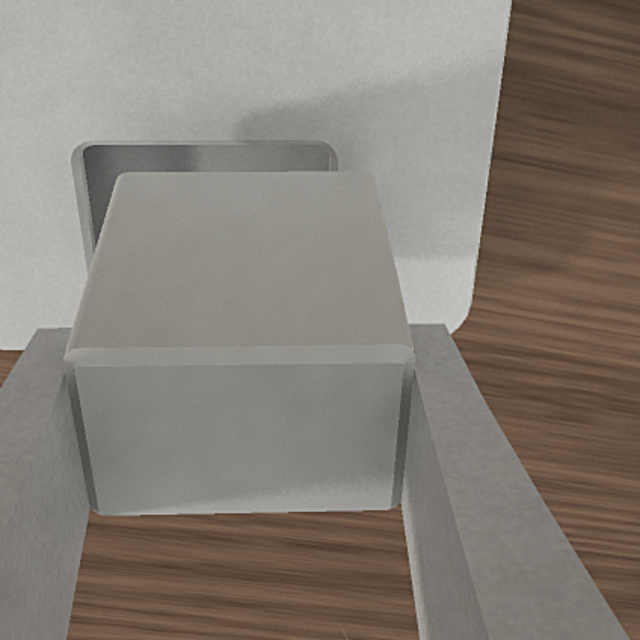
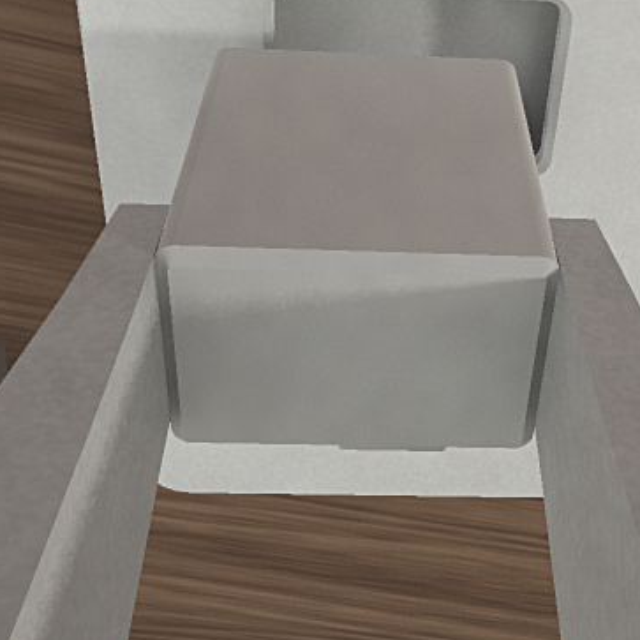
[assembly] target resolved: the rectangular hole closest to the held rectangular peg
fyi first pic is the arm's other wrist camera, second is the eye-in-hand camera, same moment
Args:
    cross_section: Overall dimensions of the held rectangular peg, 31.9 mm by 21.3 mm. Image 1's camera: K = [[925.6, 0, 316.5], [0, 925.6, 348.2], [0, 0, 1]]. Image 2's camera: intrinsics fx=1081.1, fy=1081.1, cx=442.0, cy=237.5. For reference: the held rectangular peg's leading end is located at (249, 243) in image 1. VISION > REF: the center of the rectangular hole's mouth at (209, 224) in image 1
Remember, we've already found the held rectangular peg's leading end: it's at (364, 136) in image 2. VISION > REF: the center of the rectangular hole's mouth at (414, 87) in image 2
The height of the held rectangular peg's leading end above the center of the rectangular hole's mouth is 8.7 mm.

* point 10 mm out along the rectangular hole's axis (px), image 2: (416, 130)
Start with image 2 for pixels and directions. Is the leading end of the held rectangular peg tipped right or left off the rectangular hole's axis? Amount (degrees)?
0.0°
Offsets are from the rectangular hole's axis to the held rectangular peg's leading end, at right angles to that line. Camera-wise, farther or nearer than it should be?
Farther
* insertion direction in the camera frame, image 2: [-0.04, -0.58, 0.81]
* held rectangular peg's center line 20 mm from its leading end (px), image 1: (246, 333)
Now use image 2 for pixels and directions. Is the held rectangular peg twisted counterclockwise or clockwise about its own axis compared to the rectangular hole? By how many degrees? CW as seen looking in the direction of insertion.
0.0°
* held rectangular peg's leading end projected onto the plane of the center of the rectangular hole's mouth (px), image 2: (365, 99)
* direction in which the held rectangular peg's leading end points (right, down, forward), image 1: [-0.04, -0.59, 0.81]
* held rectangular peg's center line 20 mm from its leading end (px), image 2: (360, 238)
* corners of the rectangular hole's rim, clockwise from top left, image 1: (76, 148), (330, 147), (327, 292), (97, 294)
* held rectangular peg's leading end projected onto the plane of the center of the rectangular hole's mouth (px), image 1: (250, 212)
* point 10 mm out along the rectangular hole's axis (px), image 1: (205, 260)
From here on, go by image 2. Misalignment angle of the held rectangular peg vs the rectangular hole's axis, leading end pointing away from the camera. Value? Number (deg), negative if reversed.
0.7
